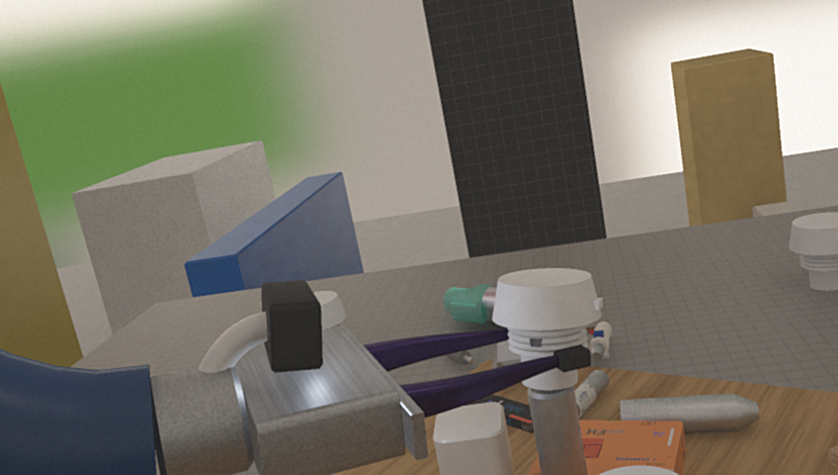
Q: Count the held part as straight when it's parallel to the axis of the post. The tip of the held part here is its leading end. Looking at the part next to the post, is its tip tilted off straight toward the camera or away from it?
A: Its tip is tilted off toward the camera.

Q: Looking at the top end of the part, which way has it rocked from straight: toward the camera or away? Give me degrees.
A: Away from the camera, 6°

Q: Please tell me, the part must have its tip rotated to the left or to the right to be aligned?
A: To the right.
